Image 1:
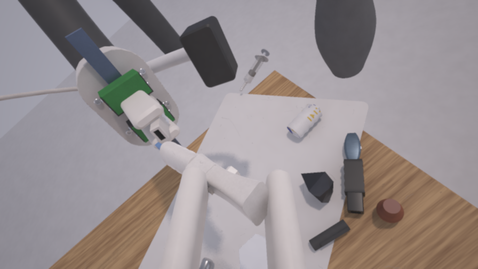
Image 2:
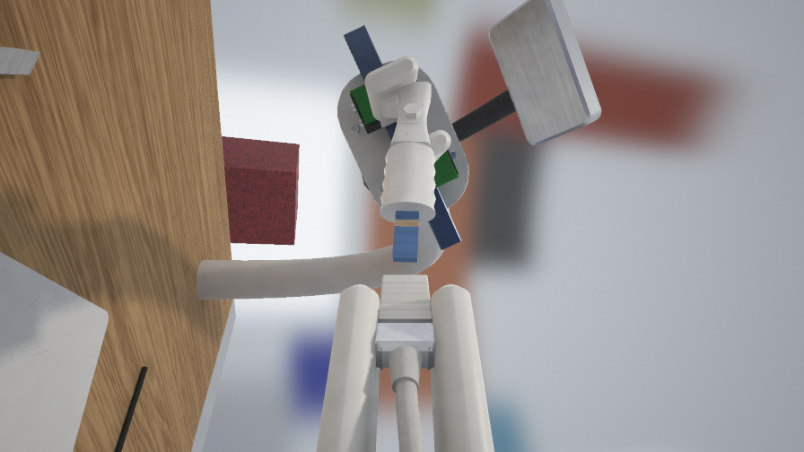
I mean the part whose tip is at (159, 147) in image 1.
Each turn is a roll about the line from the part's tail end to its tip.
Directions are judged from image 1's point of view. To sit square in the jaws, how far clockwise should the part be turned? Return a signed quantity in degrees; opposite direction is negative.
35.8
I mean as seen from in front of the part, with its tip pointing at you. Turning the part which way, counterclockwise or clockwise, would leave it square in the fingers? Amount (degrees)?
counterclockwise, 35.8°
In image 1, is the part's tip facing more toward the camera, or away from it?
away
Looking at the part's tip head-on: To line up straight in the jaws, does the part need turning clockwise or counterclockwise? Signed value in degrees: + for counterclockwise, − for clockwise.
35.8
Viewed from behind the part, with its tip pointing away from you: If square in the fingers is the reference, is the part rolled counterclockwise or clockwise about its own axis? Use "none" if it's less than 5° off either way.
counterclockwise
